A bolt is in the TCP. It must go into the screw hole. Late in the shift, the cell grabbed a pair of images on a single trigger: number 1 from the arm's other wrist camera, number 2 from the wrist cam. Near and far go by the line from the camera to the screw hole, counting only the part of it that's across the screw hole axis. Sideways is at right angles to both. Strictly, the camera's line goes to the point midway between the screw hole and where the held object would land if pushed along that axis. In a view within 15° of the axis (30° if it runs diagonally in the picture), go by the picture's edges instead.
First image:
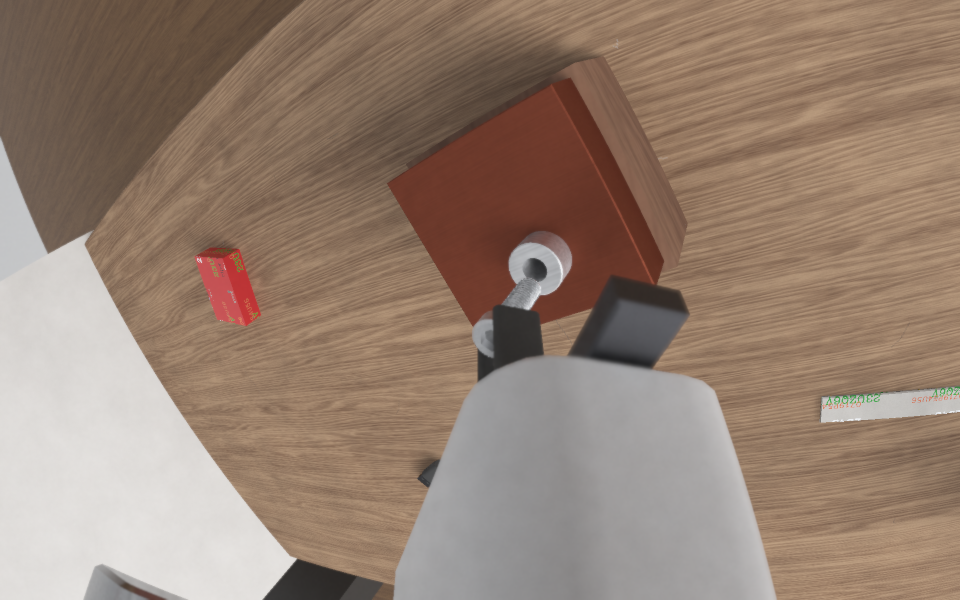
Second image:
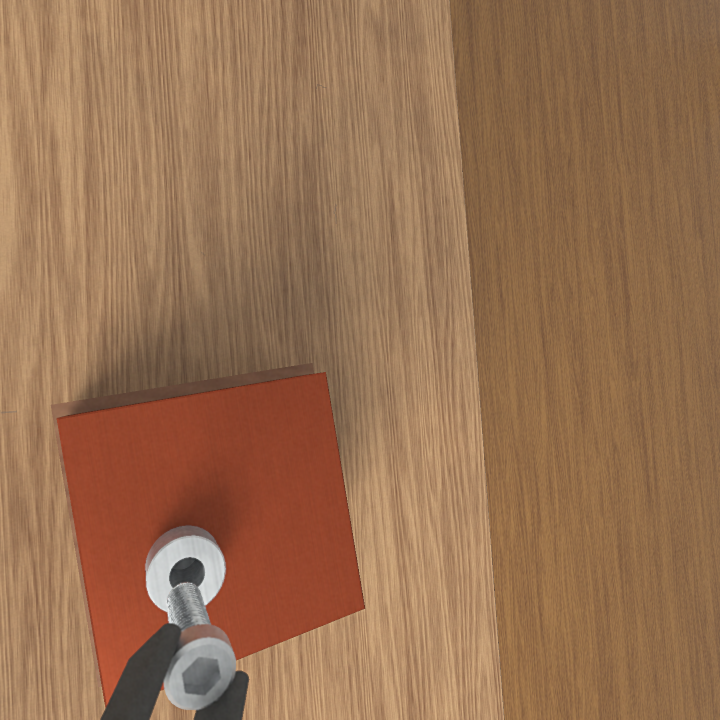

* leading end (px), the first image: [529, 288]
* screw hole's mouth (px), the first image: [534, 270]
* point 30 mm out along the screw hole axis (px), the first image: [499, 313]
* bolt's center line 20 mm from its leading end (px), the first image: [507, 318]
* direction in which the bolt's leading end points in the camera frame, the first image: [0.39, -0.45, 0.80]
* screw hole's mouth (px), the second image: [187, 574]
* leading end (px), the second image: [183, 598]
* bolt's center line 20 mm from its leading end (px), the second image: [193, 640]
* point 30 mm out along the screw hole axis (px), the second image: [201, 623]
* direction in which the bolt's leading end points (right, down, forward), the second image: [-0.41, 0.02, 0.91]
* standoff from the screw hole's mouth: 10.8 mm
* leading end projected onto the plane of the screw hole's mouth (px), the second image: [180, 582]
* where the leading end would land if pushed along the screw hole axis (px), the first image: [540, 273]
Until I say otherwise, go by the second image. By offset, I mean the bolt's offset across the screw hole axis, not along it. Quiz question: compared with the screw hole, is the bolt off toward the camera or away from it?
Away from it
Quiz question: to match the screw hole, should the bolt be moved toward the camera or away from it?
Toward it
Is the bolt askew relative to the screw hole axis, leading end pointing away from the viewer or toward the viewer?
toward
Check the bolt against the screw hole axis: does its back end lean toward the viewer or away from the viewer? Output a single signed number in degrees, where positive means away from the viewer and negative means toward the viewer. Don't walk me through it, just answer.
2.5
